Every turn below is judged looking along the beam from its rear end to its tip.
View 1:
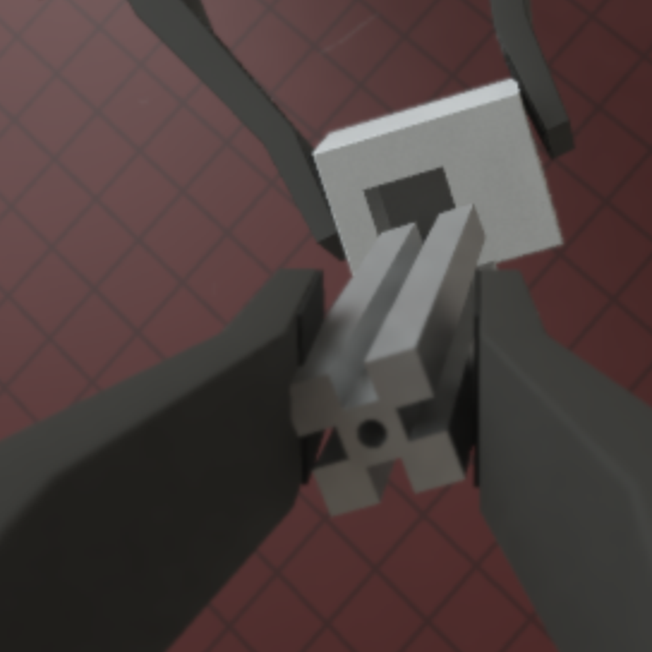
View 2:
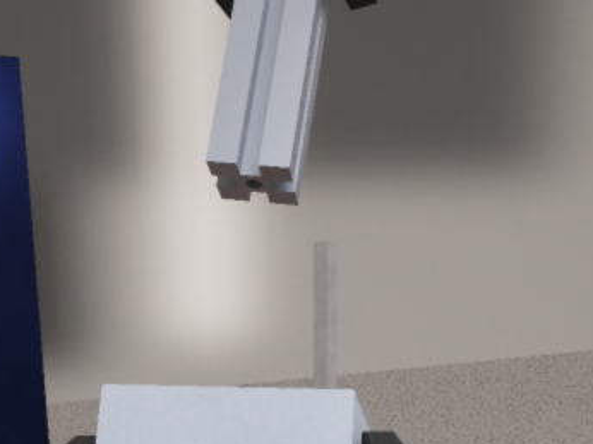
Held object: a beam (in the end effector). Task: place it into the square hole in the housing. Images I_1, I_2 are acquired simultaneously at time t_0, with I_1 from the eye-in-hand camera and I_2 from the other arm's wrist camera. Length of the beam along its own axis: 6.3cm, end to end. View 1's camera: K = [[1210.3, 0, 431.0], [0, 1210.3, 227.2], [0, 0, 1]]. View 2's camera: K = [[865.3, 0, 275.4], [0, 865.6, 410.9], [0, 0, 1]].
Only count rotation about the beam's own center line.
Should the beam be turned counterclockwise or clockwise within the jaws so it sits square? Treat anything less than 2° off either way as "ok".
clockwise
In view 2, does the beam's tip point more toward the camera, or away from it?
toward
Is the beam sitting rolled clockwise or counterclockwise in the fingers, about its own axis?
counterclockwise
